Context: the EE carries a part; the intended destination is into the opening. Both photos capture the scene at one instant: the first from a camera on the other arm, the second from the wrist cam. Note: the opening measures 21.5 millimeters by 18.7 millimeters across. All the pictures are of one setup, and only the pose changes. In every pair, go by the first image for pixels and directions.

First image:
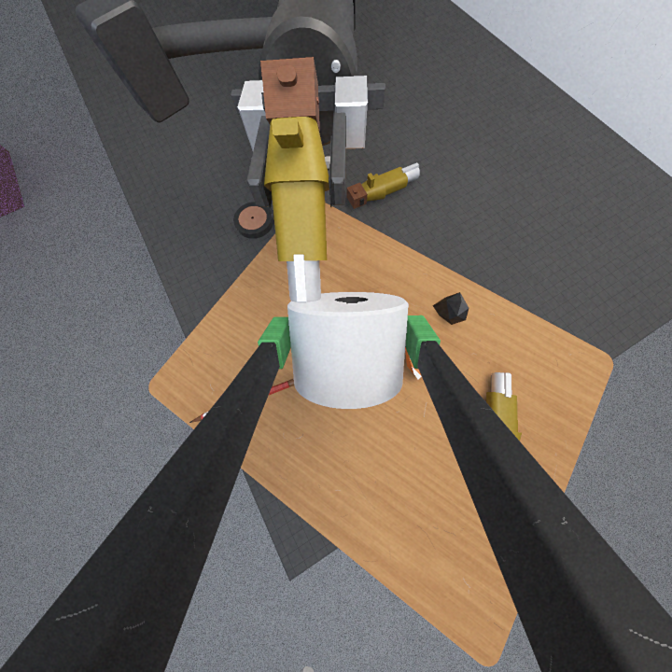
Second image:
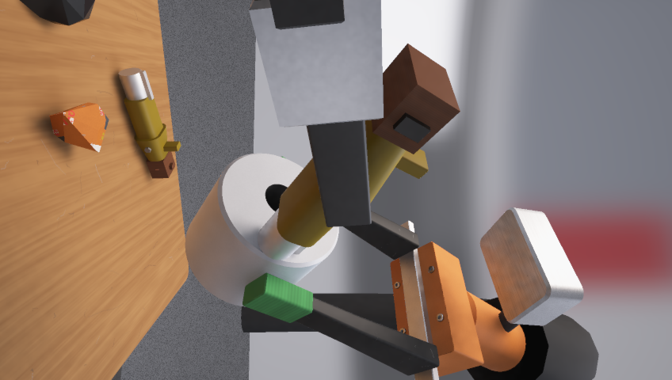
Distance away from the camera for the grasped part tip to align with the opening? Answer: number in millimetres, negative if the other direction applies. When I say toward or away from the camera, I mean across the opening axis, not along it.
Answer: -3.3
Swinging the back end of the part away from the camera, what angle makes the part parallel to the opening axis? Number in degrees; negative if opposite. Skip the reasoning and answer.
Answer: 0
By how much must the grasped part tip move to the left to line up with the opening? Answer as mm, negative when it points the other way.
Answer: -25.5
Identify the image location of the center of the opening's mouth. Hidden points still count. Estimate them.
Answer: [351, 299]
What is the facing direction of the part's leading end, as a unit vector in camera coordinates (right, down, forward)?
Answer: [0.02, 0.95, 0.31]

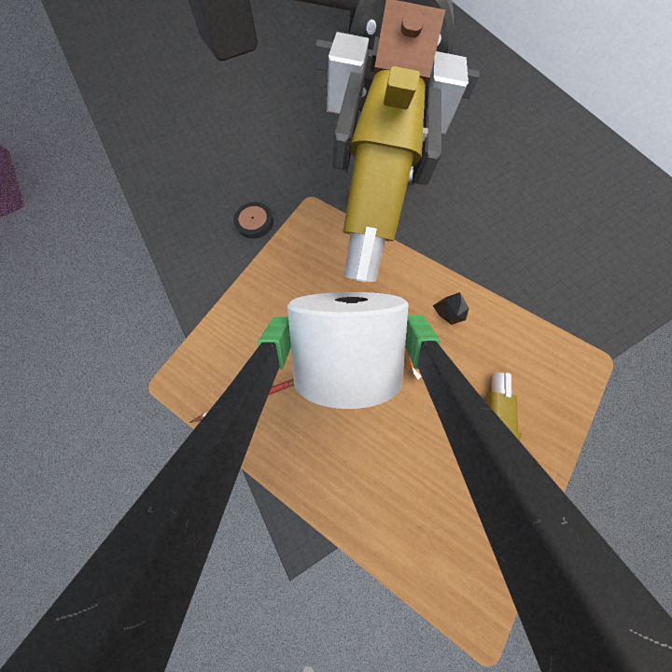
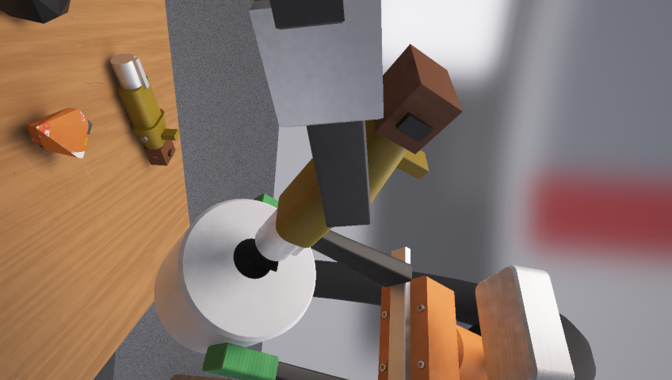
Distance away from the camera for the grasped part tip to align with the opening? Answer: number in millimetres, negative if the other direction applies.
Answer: +3.0
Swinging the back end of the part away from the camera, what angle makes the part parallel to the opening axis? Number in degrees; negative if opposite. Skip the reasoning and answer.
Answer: 0
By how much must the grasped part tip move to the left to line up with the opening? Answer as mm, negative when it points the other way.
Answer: +4.3
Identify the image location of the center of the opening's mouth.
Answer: [351, 299]
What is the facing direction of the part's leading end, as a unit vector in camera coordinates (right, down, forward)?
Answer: [-0.17, 0.93, 0.33]

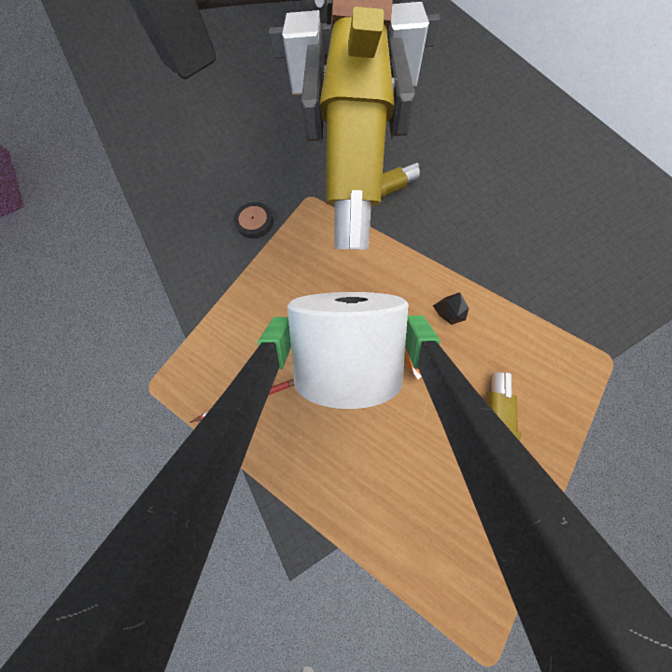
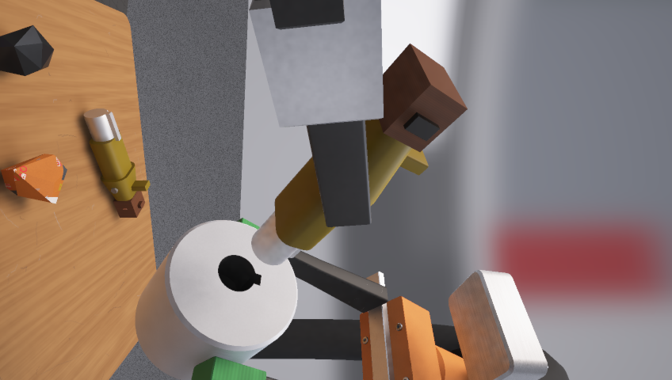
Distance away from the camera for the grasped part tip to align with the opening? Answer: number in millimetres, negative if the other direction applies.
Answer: +2.8
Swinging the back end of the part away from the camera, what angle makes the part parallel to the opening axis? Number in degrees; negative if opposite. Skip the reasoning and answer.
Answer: +1
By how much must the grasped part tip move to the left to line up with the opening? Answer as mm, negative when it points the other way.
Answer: -0.1
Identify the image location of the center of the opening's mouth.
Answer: [351, 299]
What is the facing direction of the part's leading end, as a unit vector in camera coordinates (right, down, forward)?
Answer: [-0.02, 0.94, 0.34]

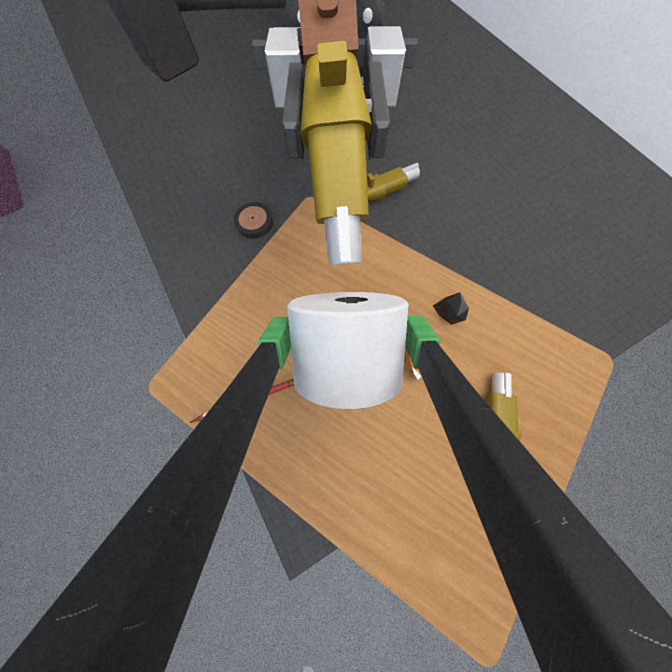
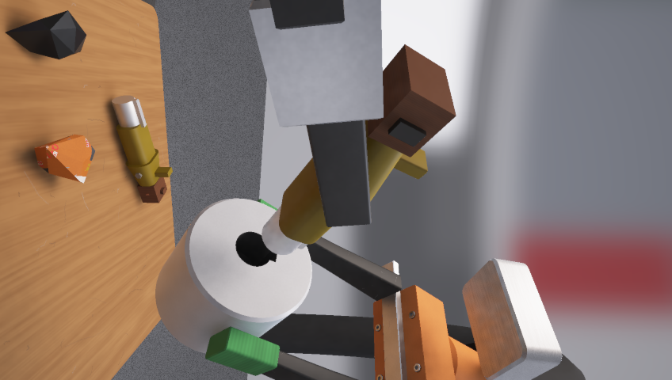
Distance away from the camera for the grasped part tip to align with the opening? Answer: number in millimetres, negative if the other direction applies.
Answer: +4.0
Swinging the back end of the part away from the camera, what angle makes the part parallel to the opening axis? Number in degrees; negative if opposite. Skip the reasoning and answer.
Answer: -2
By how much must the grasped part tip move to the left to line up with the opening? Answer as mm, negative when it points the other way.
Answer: -3.2
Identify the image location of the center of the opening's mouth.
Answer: [351, 299]
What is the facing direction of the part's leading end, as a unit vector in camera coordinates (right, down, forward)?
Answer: [0.08, 0.96, 0.27]

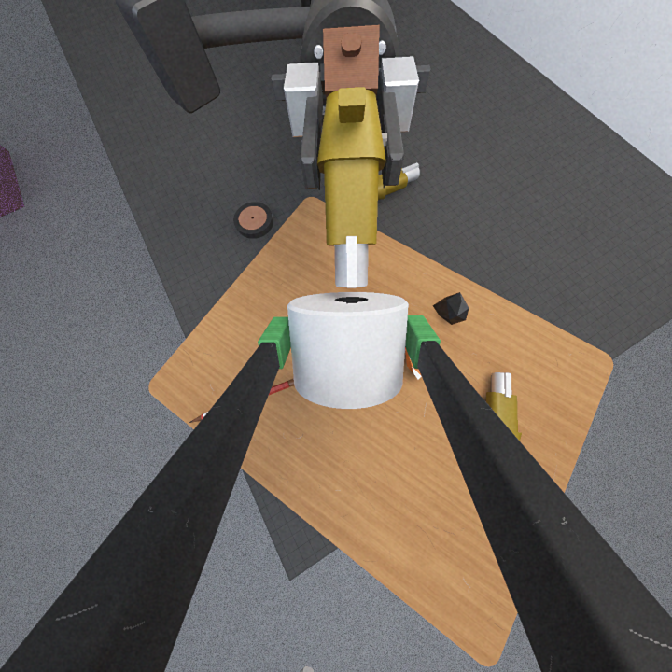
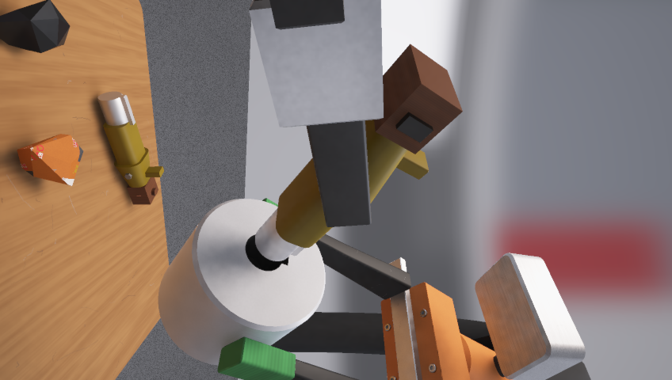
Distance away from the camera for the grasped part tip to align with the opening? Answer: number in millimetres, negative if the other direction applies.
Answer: 0.0
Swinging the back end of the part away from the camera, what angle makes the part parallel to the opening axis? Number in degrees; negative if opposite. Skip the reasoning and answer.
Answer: 0
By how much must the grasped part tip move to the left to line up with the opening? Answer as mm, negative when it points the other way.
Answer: 0.0
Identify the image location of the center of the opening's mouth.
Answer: [351, 299]
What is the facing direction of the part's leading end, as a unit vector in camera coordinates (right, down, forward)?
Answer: [0.02, 0.95, 0.31]
